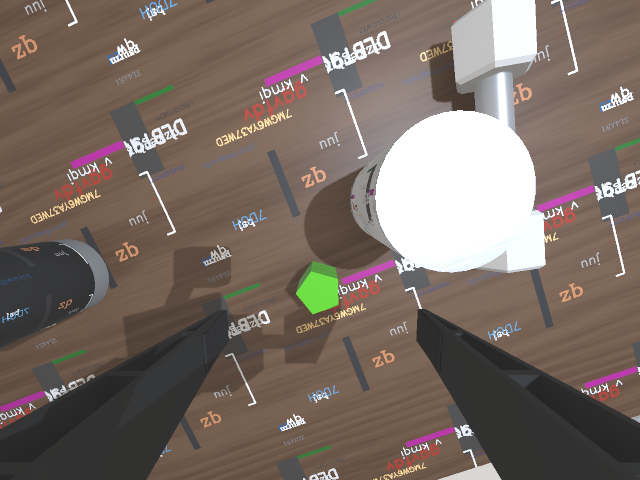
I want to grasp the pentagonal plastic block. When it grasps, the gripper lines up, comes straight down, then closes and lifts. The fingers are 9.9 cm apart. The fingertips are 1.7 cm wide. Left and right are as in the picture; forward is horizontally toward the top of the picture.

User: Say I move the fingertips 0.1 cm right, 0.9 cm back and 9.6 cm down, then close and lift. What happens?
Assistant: It's held firmly, and lifts cleanly.

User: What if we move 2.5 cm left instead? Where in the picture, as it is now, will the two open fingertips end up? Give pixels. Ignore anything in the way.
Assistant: [181, 325] and [369, 324]

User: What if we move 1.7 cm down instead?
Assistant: [238, 312] and [406, 311]

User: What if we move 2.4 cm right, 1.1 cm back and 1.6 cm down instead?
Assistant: [278, 331] and [446, 330]

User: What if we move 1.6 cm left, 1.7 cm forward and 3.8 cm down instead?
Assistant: [223, 275] and [372, 274]

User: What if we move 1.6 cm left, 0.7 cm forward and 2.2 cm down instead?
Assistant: [214, 297] and [376, 296]

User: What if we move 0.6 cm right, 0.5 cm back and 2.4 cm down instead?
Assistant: [251, 315] and [411, 314]

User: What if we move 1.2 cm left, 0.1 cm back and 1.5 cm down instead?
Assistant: [216, 314] and [385, 313]

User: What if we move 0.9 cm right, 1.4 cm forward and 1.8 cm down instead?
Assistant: [253, 289] and [421, 288]
